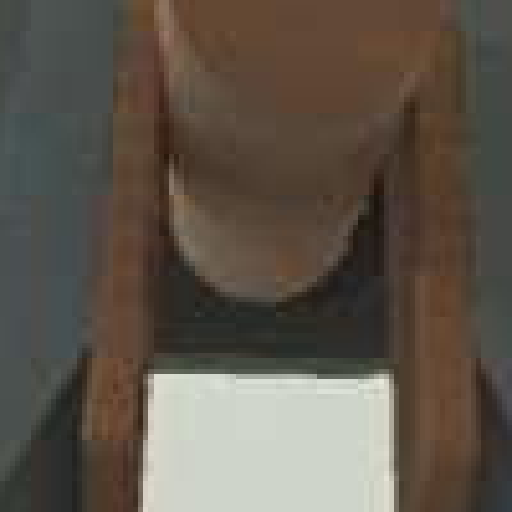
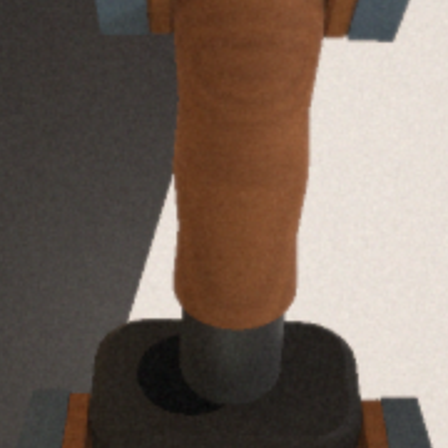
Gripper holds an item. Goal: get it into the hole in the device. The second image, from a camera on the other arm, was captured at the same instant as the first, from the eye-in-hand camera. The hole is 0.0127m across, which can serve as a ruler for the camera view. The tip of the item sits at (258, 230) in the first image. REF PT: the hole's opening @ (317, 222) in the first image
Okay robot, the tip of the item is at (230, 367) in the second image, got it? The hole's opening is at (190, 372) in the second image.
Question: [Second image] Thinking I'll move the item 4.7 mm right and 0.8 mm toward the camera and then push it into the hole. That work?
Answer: Not yet. That move goes the wrong way. Shift the item 4.7 mm left and 0.8 mm toward the camera. Then push it straight in.
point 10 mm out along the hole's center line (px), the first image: (323, 204)
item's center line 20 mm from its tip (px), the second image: (236, 245)
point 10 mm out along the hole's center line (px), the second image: (191, 314)
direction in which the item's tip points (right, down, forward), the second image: [-0.03, 0.76, 0.65]
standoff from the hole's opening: 0.2 mm
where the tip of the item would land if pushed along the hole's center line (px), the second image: (230, 368)
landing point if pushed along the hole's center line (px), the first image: (258, 230)

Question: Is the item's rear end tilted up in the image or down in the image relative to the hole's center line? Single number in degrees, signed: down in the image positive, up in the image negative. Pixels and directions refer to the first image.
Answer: 0
